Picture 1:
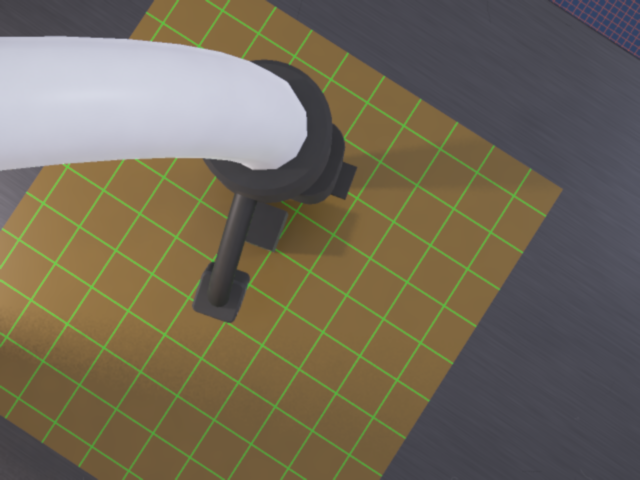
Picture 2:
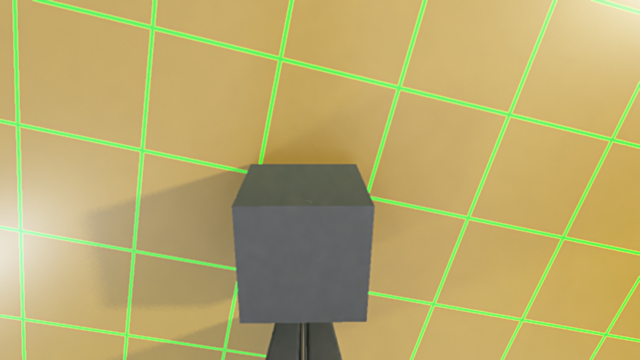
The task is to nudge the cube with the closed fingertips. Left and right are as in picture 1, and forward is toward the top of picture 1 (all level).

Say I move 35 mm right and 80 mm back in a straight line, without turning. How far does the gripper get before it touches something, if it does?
About 25 mm
